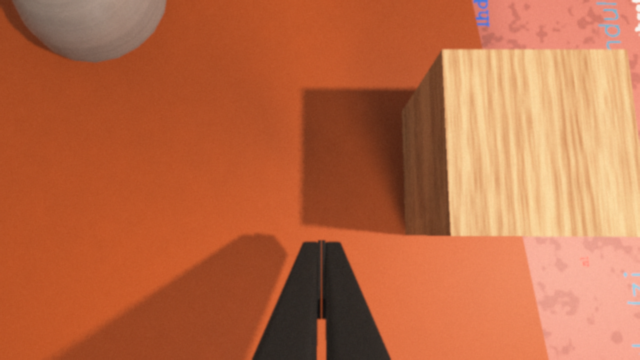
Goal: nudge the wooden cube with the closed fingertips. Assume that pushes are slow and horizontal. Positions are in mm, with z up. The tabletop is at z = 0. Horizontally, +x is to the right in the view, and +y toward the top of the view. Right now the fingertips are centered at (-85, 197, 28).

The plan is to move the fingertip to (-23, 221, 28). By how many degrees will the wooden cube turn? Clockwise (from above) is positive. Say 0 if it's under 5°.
-28

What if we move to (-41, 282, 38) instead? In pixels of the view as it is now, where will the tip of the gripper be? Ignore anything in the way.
(442, 12)

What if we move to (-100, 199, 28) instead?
(280, 246)

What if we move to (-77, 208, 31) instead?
(345, 220)
